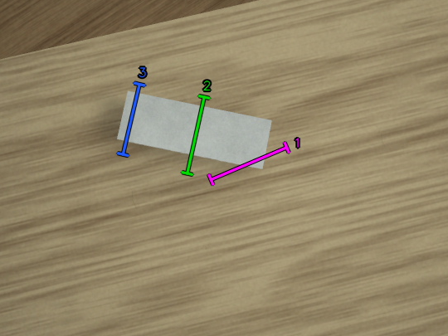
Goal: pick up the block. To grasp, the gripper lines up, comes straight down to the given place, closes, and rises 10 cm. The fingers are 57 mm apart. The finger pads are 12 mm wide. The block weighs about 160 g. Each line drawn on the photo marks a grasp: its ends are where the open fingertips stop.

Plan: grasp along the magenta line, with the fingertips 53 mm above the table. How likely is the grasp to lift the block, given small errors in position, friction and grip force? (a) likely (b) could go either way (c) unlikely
c
